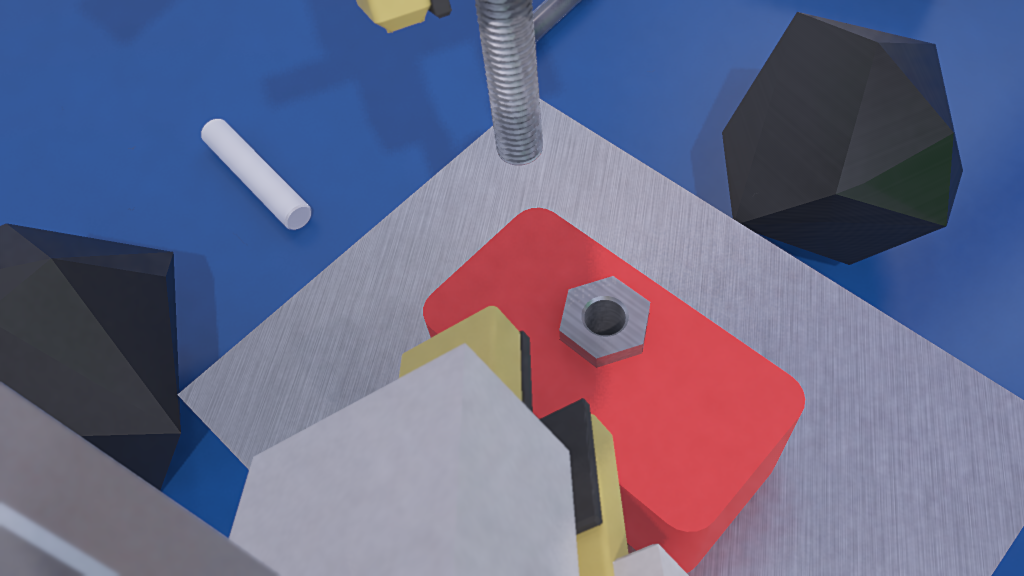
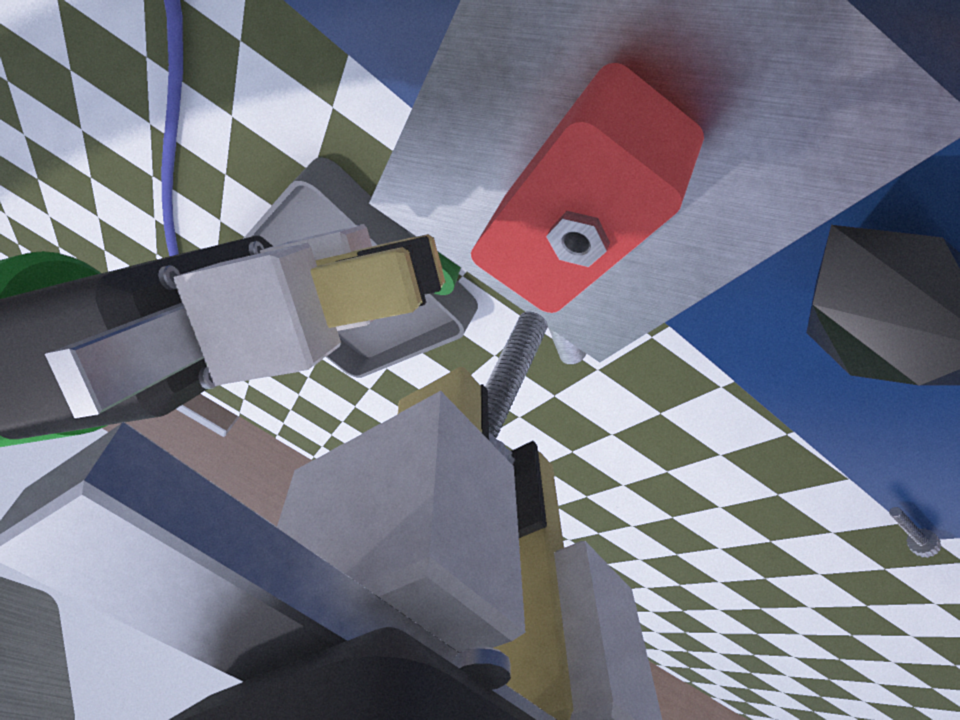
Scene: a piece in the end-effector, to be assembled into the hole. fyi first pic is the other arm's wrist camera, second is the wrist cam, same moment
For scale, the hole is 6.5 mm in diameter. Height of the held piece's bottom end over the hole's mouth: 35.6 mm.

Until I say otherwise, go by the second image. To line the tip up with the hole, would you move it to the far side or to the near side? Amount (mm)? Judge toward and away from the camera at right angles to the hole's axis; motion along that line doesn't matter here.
far side, 11.5 mm
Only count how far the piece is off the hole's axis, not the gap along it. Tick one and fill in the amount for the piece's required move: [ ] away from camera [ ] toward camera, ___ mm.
Away from camera, 11.5 mm
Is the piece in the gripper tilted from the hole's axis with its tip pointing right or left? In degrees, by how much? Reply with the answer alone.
0 degrees
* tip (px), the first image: (520, 148)
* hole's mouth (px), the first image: (605, 316)
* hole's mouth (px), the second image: (576, 243)
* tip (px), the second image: (533, 321)
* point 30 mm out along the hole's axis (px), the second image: (533, 334)
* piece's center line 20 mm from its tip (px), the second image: (494, 403)
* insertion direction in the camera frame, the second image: [0.39, -0.75, 0.53]
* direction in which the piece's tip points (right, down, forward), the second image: [0.39, -0.75, 0.53]
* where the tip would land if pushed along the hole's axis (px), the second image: (587, 207)
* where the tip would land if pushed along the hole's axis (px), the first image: (536, 295)
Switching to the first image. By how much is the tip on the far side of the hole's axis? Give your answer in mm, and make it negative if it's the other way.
+4.4
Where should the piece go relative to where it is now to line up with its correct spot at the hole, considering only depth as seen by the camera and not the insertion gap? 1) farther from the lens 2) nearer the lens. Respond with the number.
2
